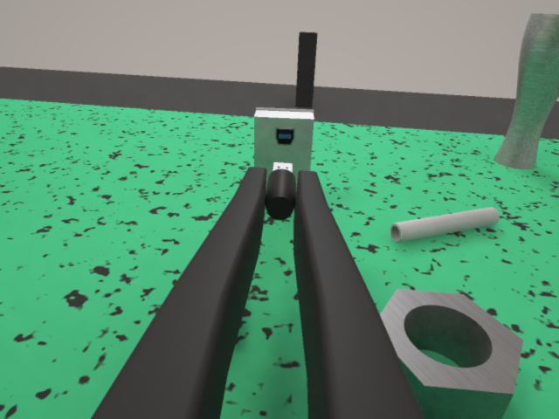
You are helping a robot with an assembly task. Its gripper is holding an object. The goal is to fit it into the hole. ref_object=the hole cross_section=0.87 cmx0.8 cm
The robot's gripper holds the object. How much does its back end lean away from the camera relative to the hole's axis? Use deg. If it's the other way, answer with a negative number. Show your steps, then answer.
If it were straight, the object would be seen about 22° from end-on
It's seen about 22° from end-on
Its back end leans 22 - 22 = 0°
=> 0
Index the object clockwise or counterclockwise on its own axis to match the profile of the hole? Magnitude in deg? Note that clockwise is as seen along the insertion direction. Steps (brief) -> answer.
Across its tip, its midline runs from [273, 169] to [291, 171]
Matched to the hole, that would run from [273, 170] to [291, 170]
So it's rolled about 2° clockwise
=> Counterclockwise, 2 deg
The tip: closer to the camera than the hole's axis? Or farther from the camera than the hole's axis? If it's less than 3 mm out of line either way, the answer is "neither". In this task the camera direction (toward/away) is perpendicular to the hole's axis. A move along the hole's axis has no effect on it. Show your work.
Tip at [282, 170], hole at [284, 136]
Gap along the axis ≈ 35.1 mm
Pushed straight in, it lands at [284, 145]
Its miss has a component of 8.3 px farther from the camera
Scale that way ≈ 1.85 px/mm
Offset = 8.3 / 1.85 = 4.5 mm
=> Farther
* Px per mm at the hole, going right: 1.9
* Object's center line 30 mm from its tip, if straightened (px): [280, 200]
